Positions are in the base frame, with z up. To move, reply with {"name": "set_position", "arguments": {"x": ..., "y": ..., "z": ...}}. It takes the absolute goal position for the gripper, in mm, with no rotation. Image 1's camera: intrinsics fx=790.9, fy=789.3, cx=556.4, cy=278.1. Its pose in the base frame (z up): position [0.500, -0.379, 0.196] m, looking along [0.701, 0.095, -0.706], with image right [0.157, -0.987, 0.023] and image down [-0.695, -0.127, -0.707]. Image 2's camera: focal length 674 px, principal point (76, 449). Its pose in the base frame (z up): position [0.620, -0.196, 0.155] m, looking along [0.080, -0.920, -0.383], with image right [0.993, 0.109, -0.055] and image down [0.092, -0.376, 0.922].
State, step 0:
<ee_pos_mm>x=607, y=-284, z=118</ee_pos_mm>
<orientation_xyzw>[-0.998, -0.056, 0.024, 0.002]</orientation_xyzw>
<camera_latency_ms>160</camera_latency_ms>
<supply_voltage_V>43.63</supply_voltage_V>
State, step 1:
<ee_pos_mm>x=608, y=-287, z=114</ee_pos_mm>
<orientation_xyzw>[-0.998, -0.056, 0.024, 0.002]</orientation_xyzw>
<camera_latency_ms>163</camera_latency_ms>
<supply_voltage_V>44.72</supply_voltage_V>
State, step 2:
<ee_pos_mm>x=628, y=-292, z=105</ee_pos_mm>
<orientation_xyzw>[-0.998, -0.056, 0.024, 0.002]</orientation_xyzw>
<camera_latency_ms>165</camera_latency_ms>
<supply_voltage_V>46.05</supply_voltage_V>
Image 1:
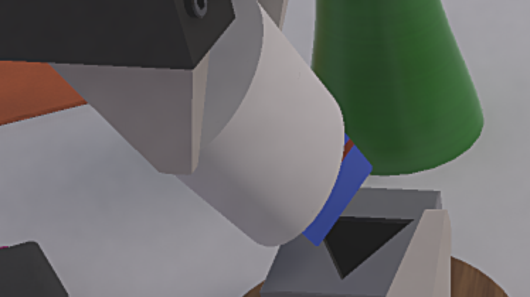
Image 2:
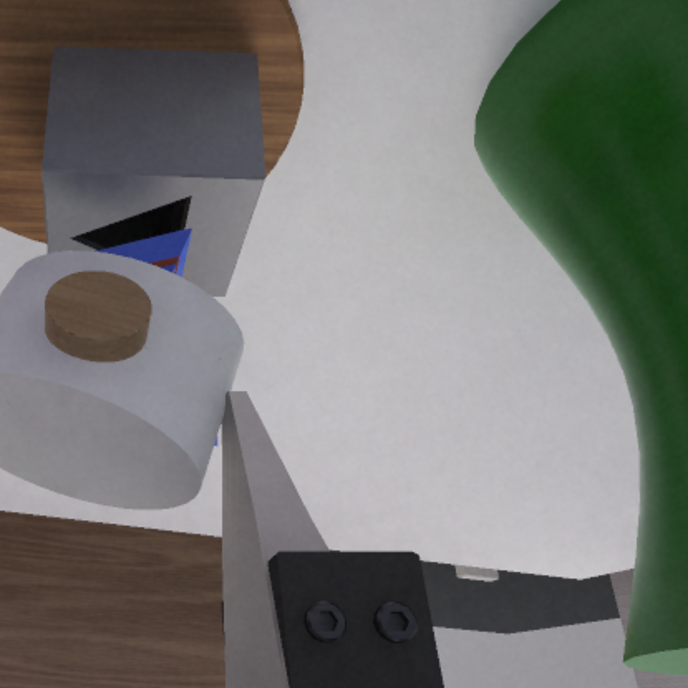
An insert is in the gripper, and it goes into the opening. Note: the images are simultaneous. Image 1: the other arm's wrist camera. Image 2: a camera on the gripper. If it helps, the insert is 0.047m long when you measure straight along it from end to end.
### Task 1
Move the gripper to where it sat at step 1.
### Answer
{"name": "set_position", "arguments": {"x": 608, "y": -287, "z": 114}}

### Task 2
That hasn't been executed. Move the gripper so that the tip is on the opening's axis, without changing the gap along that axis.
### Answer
{"name": "set_position", "arguments": {"x": 628, "y": -298, "z": 105}}

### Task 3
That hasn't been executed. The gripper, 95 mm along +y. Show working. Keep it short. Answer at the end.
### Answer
Now at x=628, y=-292, z=105
Move by x=0, y=95, z=0
x: 628 + 0 = 628
y: -292 + 95 = -197
z: 105 + 0 = 105
Answer: {"name": "set_position", "arguments": {"x": 628, "y": -197, "z": 105}}
